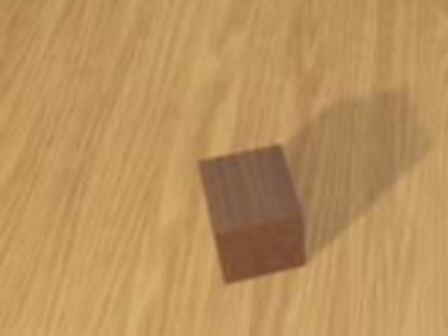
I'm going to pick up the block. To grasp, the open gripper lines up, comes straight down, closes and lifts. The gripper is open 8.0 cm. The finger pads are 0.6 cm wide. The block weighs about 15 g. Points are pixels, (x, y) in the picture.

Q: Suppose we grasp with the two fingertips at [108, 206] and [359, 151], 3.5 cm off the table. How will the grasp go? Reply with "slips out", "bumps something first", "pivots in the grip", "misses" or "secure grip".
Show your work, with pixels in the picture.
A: Way in: clear.
Between the pads: nothing. They close 0.5 cm short of it.
Answer: misses
